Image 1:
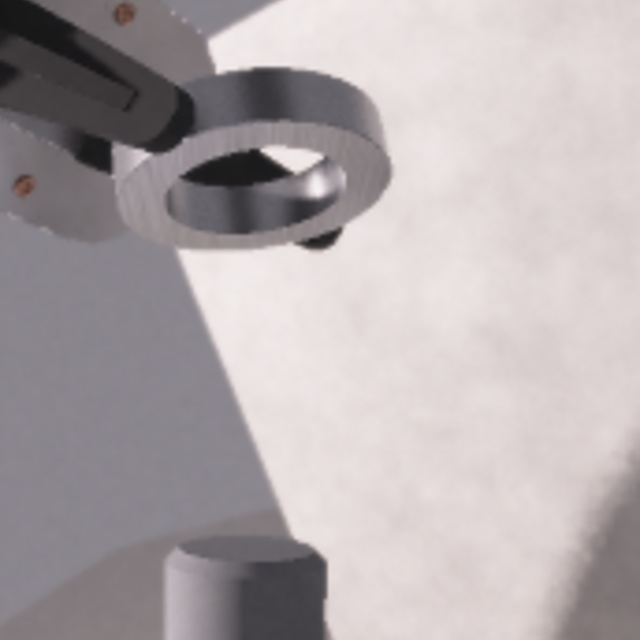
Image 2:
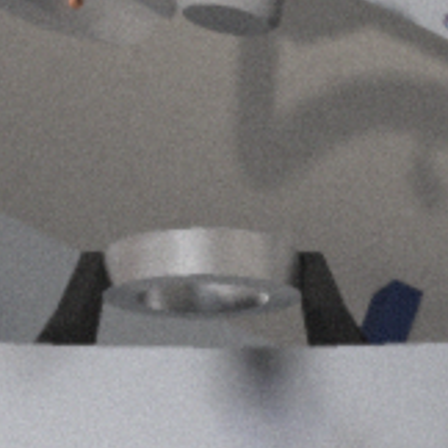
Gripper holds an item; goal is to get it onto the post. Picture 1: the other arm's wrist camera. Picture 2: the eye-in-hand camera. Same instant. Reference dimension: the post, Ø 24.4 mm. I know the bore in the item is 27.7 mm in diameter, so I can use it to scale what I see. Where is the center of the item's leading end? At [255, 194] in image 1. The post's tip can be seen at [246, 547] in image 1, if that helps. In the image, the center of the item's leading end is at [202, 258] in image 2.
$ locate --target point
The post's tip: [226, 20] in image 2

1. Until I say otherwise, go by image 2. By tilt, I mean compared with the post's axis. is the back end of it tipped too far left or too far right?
right
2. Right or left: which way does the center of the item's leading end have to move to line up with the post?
left
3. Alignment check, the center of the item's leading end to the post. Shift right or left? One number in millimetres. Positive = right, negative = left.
-5.2
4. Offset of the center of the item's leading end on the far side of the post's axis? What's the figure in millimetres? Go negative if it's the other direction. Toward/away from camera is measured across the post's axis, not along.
-2.9
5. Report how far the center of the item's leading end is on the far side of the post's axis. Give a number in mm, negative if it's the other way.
-2.9
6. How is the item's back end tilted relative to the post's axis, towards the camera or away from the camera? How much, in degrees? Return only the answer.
towards, 17°
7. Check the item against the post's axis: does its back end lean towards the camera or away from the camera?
towards
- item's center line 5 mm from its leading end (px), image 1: [251, 166]
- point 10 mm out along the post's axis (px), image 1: [248, 481]
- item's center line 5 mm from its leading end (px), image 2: [202, 280]
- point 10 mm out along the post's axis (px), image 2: [217, 62]
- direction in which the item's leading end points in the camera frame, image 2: [0.00, -0.93, 0.37]
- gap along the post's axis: 53.4 mm
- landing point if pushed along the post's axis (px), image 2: [249, 21]
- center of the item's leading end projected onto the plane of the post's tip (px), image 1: [249, 540]
